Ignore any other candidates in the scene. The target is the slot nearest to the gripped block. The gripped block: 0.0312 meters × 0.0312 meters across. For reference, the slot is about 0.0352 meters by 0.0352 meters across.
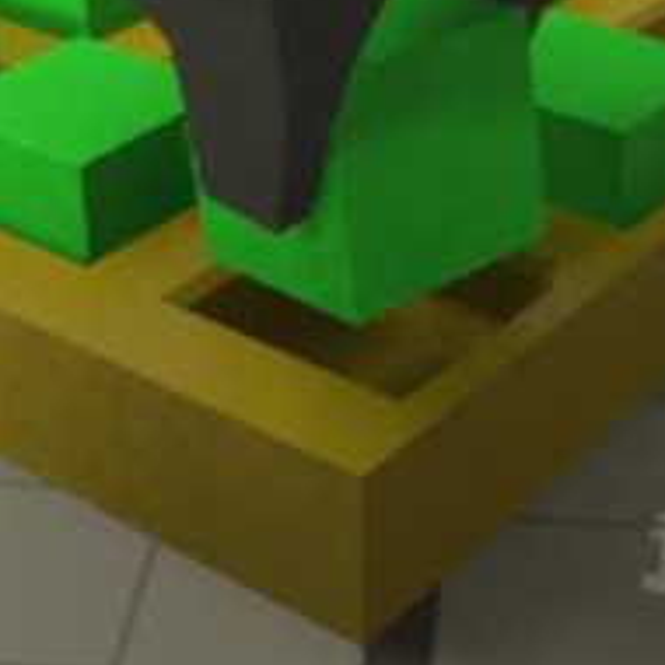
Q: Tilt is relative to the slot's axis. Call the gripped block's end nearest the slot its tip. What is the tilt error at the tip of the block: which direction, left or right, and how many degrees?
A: Right, 7°
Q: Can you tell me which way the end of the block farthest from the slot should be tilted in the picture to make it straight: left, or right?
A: Right
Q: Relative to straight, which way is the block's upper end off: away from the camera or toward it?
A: Its upper end is off away from the camera.
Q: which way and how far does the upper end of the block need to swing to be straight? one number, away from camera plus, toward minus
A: -5°
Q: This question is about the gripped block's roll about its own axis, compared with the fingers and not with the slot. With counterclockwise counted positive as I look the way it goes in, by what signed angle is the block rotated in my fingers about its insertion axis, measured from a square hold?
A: -13°
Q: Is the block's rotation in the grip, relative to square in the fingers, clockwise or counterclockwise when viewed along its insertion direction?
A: Clockwise
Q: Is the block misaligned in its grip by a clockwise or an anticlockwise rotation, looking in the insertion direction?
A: Clockwise
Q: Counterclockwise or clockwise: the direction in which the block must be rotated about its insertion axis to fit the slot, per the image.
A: counterclockwise
